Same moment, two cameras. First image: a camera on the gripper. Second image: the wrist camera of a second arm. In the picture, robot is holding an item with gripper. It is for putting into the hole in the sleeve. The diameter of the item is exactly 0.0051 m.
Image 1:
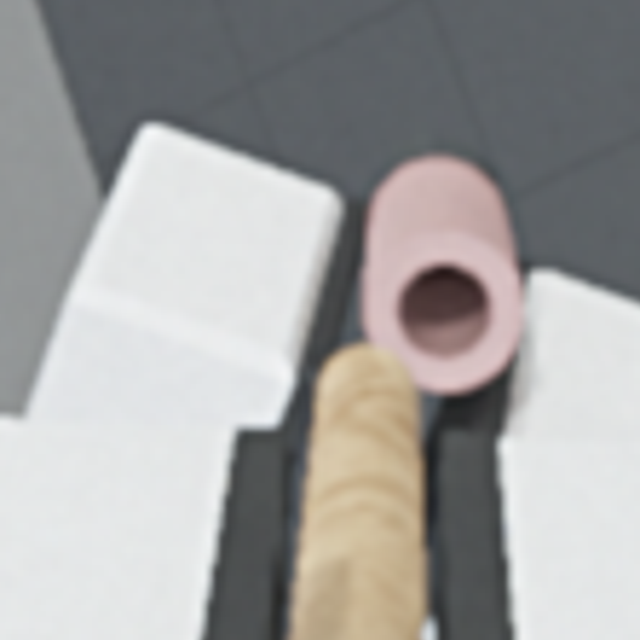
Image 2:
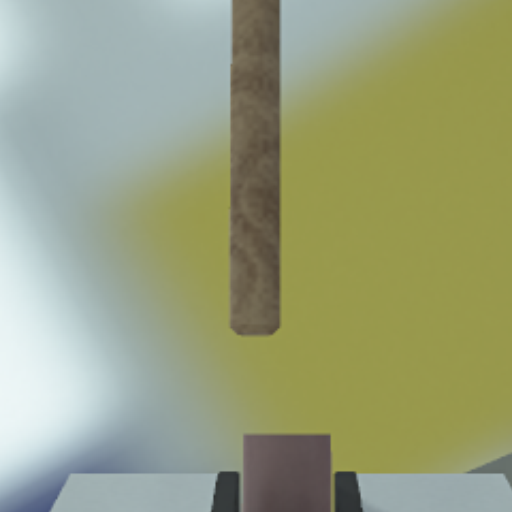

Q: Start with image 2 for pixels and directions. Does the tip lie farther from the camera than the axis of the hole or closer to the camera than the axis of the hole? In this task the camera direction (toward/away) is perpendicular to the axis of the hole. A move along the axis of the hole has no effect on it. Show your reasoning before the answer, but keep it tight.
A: Image 2: tip at (254, 334), hole at (287, 434)
Image 1: tip at (368, 391), hole at (444, 310)
Let g be the gap along the axis, d the offset away from image 2's camera, and s the offset to the right in image 2
s ≈ -3.2 mm
In image 2 it looks 9.8 mm out along the axis: 1.0 g = 9.8
In image 1 it looks 3.8 mm out along the axis: 0.22 g - 0.89 d + 0.4 s = 3.8
Solving: g = 9.8 mm, d = -3.3 mm
So: closer

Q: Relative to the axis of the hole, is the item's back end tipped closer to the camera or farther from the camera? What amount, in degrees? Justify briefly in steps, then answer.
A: If it were straight, the item would be seen about 95° from end-on
It's seen about 95° from end-on
Its back end leans 95 - 95 = 0°
So: 0°

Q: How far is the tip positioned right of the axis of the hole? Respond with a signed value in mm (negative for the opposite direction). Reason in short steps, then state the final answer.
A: Tip at (254, 334), hole at (287, 434)
Gap along the axis ≈ 9.8 mm
Pushed straight in, it lands at (254, 434)
Its miss has a component of 32.6 px left
Scale that way ≈ 10.1 px/mm
Offset = 32.6 / 10.1 = 3.2 mm
So: -3.2

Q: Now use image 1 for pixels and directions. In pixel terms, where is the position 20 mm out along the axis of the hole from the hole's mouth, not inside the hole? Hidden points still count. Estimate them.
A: (452, 402)

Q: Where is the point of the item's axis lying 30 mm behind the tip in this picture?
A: (361, 576)

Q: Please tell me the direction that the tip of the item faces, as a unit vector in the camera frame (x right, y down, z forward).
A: [-0.01, -0.06, 1.00]

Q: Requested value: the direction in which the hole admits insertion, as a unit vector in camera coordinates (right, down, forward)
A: [-0.01, -0.06, 1.00]

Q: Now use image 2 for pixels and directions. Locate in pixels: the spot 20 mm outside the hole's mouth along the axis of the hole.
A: (287, 238)

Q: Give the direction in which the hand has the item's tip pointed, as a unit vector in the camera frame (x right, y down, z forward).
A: [0.00, 0.99, -0.13]

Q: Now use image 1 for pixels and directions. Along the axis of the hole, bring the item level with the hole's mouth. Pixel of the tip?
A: (370, 347)
